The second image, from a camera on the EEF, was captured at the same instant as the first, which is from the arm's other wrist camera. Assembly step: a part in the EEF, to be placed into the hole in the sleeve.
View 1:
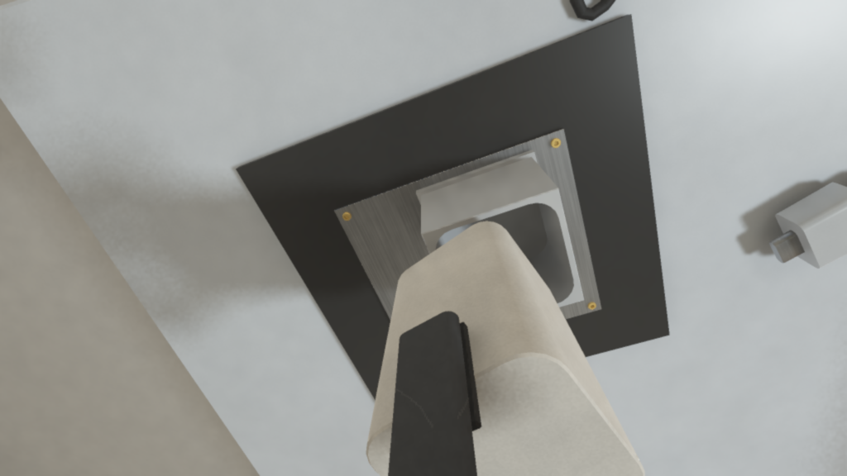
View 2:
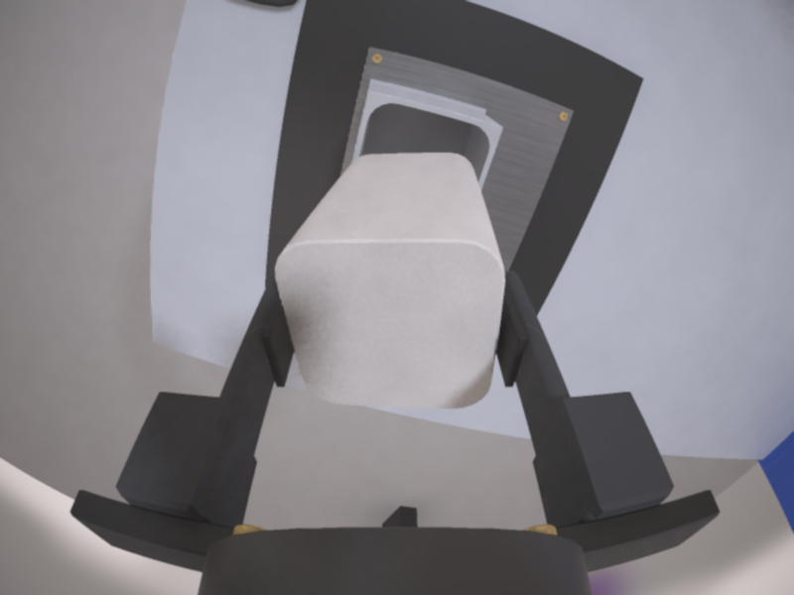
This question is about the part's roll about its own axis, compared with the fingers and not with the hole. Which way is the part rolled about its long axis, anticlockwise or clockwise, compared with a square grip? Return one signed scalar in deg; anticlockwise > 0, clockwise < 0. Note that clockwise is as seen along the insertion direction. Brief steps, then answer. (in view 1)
Across its leading end, its midline runs from [426, 323] to [527, 261]
Square in the fingers, that would run from [424, 321] to [529, 263]
So it's rolled about 3° anticlockwise
Final answer: 3
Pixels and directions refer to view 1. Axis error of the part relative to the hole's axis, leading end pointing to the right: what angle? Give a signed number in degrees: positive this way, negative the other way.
0
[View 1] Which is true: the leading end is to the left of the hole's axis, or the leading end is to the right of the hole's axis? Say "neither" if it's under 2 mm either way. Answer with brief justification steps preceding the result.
Leading end at [475, 293], hole at [506, 268]
Gap along the axis ≈ 11.0 mm
Pushed straight in, it lands at [472, 279]
Its miss has a component of 35.7 px to the left
Scale that way ≈ 2.2 px/mm
Offset = 35.7 / 2.2 = 16.2 mm
Final answer: Left
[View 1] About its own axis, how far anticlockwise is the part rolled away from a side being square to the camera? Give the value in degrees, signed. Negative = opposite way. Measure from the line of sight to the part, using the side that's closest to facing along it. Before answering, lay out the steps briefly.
Across its leading end, its midline runs from [426, 323] to [527, 261]
Square to the camera, that would run from [415, 302] to [536, 284]
So it's rolled about 26° anticlockwise
Final answer: 26
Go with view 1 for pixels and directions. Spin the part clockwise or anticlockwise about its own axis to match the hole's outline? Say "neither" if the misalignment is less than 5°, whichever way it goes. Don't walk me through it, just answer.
Clockwise
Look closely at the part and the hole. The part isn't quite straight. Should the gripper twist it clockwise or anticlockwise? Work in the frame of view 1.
clockwise
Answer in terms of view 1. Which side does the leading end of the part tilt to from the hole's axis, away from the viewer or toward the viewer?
Away
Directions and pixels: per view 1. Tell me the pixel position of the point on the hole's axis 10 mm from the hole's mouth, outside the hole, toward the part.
[510, 280]
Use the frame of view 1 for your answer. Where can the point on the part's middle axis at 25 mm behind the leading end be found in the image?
[480, 326]
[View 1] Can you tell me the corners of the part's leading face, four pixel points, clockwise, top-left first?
[390, 281], [492, 213], [559, 305], [460, 362]
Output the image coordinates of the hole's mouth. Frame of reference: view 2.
[419, 171]
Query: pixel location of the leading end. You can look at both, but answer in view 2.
[411, 213]
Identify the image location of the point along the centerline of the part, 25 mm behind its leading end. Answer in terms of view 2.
[407, 236]
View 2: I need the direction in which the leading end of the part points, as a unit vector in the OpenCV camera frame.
[0.10, -0.55, 0.83]
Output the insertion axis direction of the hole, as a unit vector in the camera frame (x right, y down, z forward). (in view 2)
[0.00, -0.57, 0.82]
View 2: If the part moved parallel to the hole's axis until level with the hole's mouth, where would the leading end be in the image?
[410, 204]
